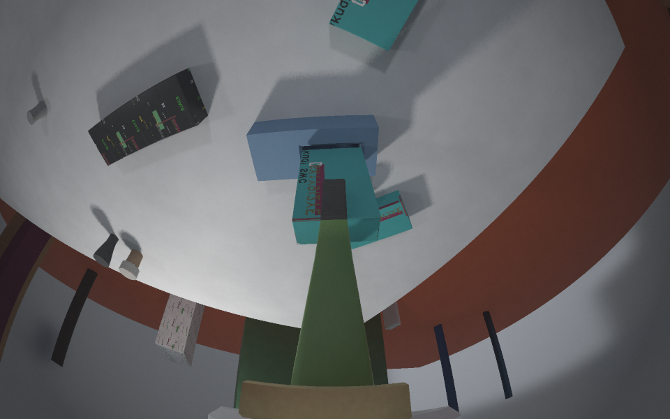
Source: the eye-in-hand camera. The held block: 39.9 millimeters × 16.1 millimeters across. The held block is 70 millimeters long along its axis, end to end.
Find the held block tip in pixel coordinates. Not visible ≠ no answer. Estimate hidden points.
[332, 158]
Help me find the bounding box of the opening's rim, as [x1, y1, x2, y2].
[301, 145, 361, 168]
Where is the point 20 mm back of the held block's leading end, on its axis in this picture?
[333, 173]
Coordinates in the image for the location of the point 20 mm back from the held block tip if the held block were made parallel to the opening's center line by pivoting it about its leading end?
[332, 175]
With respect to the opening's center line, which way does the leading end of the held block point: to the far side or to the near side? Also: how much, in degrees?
far side, 2°
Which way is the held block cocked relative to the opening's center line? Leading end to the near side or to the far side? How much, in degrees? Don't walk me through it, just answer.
far side, 2°
